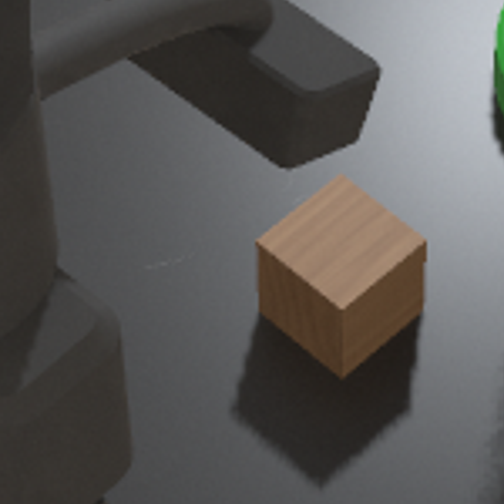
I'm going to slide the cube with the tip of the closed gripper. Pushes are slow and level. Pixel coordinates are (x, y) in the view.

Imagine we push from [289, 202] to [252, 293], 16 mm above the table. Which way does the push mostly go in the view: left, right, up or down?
down

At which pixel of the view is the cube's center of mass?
[341, 275]

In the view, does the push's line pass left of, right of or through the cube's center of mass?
Left of it

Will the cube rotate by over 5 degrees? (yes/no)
yes
